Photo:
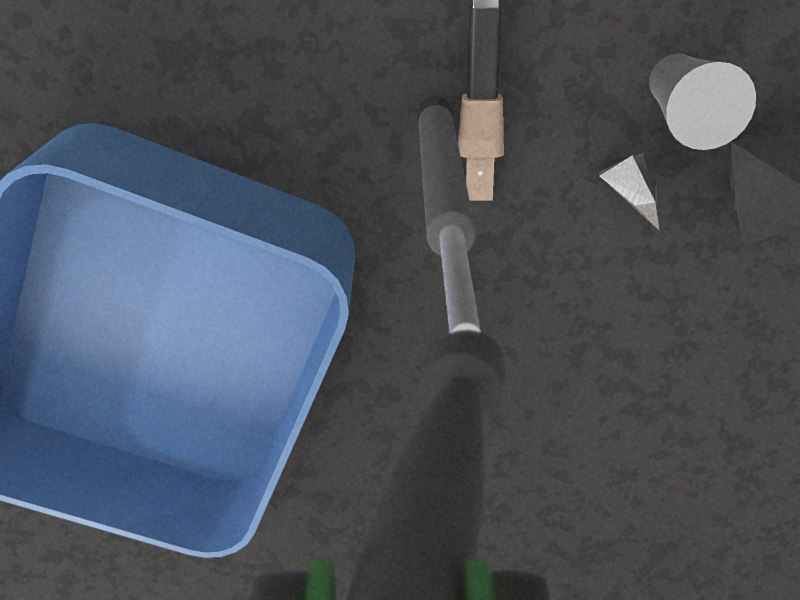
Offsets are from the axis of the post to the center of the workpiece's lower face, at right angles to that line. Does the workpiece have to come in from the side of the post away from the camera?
No

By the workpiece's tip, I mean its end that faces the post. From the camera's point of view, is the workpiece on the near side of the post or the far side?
The near side.

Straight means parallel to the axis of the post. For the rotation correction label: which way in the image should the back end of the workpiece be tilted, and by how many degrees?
Right, 7°

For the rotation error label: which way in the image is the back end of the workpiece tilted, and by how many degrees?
Left, 7°

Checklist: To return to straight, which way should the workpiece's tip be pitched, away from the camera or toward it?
The tip should be pitched 14° toward the camera.

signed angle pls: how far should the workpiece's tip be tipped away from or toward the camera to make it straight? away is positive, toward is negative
-14°
